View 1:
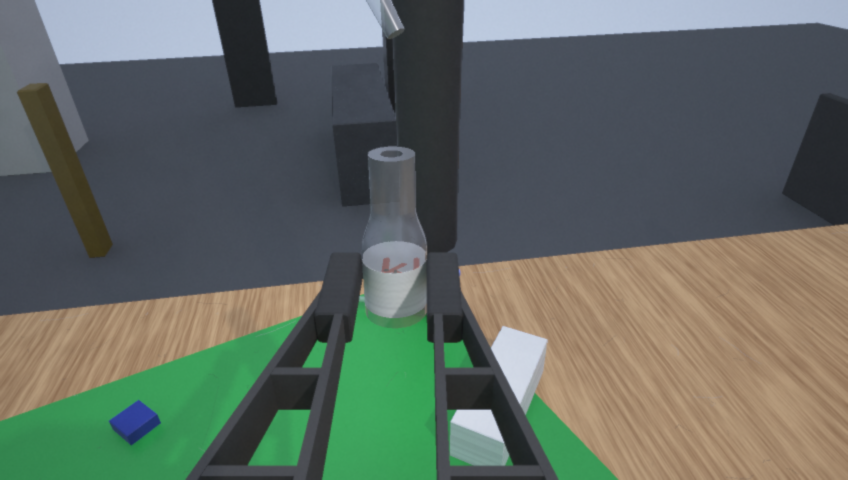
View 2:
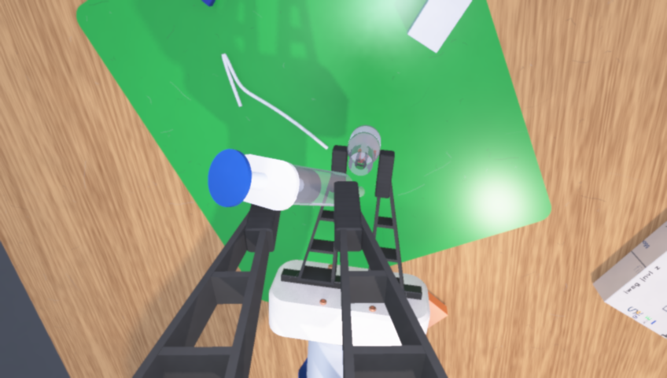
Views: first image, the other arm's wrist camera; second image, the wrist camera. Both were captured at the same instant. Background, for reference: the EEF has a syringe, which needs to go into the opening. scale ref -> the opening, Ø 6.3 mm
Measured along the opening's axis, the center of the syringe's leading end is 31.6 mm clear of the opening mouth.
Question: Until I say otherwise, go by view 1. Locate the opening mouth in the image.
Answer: (391, 153)
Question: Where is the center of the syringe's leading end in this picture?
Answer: (395, 33)
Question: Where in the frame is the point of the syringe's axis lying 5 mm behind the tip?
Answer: (386, 15)
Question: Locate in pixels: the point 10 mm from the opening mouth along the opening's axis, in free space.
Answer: (390, 118)
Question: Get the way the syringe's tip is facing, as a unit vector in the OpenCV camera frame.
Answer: [0.47, 0.88, 0.09]
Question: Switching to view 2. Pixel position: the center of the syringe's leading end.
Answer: (360, 191)
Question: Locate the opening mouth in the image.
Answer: (360, 164)
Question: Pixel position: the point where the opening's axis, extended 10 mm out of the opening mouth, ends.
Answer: (359, 170)
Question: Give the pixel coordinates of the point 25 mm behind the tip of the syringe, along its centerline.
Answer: (330, 188)
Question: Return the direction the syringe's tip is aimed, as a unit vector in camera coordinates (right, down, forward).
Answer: [0.55, 0.06, 0.84]
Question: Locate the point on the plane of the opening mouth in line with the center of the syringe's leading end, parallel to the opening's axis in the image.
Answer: (364, 170)
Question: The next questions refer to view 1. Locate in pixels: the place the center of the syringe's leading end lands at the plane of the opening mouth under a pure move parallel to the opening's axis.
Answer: (398, 157)
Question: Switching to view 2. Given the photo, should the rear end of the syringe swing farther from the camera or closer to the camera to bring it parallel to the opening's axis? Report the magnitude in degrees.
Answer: 19° farther
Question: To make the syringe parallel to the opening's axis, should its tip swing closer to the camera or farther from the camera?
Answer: closer
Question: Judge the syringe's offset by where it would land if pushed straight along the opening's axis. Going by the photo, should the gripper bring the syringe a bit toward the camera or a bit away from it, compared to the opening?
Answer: A bit toward the camera, 3 mm.
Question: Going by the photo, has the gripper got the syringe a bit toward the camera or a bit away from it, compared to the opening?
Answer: A bit away from the camera, 3 mm.
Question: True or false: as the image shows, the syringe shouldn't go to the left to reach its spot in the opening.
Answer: False
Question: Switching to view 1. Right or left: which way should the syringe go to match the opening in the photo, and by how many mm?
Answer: Left, 2 mm
